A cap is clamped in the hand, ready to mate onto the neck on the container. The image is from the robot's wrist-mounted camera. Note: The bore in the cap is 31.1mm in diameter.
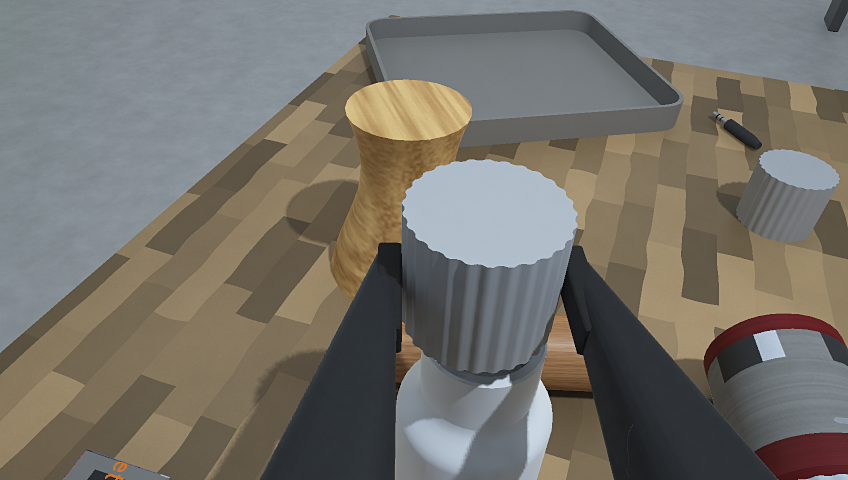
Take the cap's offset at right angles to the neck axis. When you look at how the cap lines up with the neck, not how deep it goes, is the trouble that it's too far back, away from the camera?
No

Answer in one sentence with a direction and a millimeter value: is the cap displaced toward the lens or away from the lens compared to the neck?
It is displaced 1.4 mm toward the lens.

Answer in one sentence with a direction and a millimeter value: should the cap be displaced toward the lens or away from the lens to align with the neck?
It should be displaced 1.4 mm away from the lens.

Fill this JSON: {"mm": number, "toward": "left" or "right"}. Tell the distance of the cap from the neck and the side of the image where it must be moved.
{"mm": 2.8, "toward": "right"}

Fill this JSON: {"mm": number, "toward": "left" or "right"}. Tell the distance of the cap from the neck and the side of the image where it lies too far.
{"mm": 2.8, "toward": "left"}

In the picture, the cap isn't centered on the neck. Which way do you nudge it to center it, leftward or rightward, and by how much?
Rightward, 2.8 mm
